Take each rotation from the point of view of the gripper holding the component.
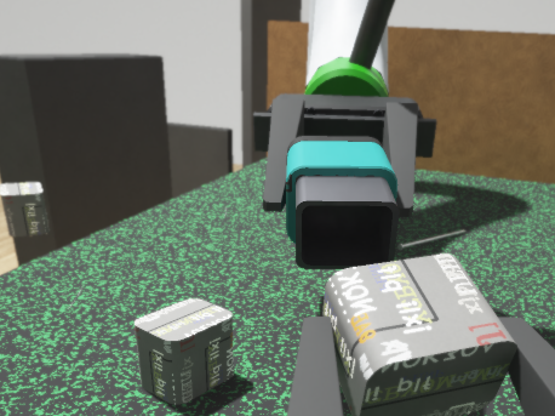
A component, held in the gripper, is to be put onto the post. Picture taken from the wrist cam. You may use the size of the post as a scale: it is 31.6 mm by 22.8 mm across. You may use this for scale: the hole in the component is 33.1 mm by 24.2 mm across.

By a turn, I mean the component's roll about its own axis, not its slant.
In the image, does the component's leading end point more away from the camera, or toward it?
away
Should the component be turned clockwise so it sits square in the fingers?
no
